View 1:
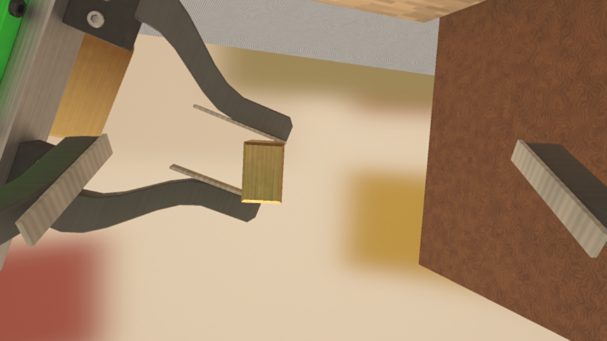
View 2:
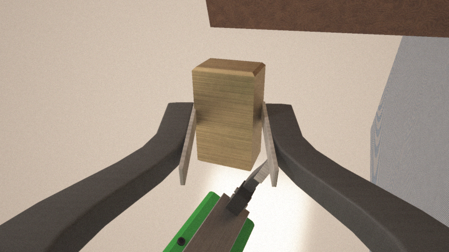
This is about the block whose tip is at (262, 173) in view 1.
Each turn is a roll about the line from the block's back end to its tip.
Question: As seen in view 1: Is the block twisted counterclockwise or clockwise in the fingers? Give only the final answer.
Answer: Counterclockwise

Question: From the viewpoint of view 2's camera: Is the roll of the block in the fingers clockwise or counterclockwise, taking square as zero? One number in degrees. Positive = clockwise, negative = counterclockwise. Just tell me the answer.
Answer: +19
